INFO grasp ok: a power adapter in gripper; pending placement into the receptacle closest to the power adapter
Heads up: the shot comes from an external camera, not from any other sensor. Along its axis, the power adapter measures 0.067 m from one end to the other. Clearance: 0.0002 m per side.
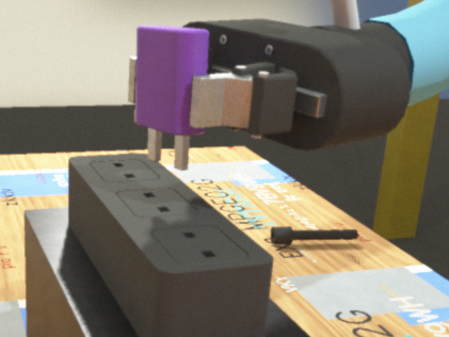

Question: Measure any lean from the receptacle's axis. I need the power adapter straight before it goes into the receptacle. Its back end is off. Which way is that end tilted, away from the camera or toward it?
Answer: Away from the camera.

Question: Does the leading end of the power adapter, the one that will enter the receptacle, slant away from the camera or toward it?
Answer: toward

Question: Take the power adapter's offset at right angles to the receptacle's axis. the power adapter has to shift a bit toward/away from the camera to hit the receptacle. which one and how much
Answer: toward, 2.9 mm

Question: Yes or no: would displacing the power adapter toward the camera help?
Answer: Yes

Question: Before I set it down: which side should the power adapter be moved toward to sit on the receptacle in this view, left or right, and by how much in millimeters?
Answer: Left, 4.8 millimeters

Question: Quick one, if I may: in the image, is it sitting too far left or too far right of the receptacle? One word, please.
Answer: right
